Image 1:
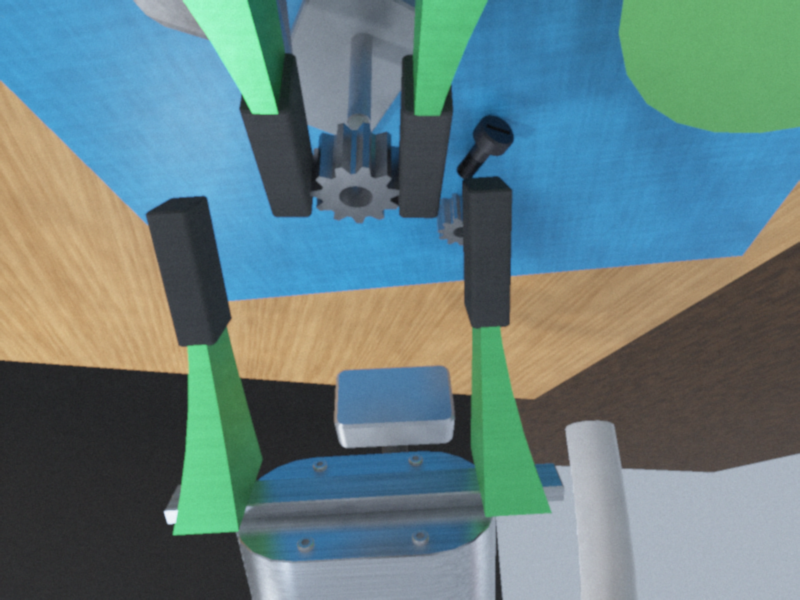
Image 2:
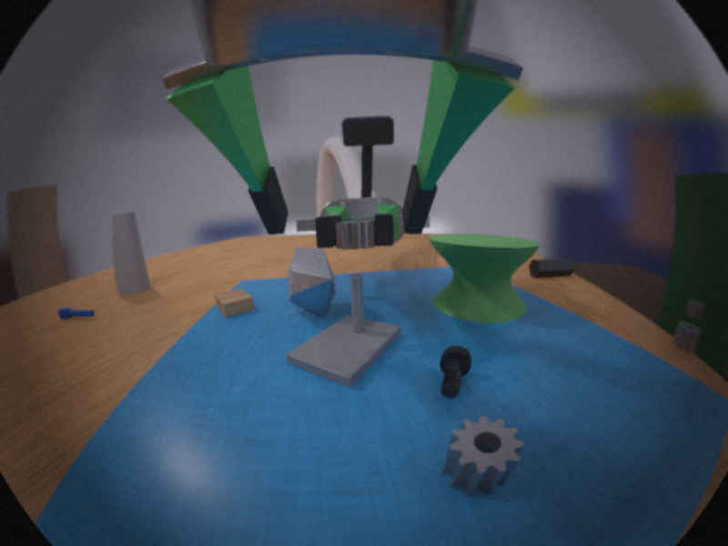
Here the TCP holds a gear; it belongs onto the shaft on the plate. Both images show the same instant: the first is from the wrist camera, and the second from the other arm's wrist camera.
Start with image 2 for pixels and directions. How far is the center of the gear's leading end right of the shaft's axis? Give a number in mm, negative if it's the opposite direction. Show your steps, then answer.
Leading end at (355, 246), shaft at (356, 275)
Gap along the axis ≈ 15.6 mm
Pushed straight on, it lands at (356, 273)
Its miss has a component of 0.8 px right
Scale that way ≈ 1.74 px/mm
Offset = 0.8 / 1.74 = 0.5 mm
Answer: 0.5

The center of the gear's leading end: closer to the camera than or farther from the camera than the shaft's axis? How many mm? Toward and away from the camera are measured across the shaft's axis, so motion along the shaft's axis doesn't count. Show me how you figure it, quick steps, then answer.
Image 2: leading end at (355, 246), shaft at (356, 275)
Image 1: leading end at (357, 154), shaft at (359, 123)
Let g be the gap along the axis, d the offset away from image 2's camera, and s the offset to the right in image 2
s ≈ 0.5 mm
In image 2 it looks 16.2 mm out along the axis: 0.97 g + 0.24 d = 16.2
In image 1 it looks 7.8 mm out along the axis: 0.71 g - 0.7 d - 0.1 s = 7.8
Solving: g = 15.6 mm, d = 4.6 mm
Answer: 4.6 mm farther

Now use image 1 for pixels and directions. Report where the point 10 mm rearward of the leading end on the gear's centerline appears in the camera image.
(356, 183)

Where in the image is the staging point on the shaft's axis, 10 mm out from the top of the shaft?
(358, 150)

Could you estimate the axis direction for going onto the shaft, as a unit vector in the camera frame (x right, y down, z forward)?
[-0.01, -0.89, 0.45]

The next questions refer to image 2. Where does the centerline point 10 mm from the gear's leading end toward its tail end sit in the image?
(355, 229)

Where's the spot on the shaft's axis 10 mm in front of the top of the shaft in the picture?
(355, 257)

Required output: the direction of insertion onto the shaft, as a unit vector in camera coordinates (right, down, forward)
[0.03, 0.97, 0.24]

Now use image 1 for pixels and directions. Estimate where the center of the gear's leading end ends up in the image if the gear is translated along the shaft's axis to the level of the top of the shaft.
(358, 111)

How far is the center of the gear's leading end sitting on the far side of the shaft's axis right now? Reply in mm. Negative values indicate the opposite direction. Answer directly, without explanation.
-4.6

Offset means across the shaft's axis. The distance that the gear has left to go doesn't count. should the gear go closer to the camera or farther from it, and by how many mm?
farther from the camera, 4.6 mm
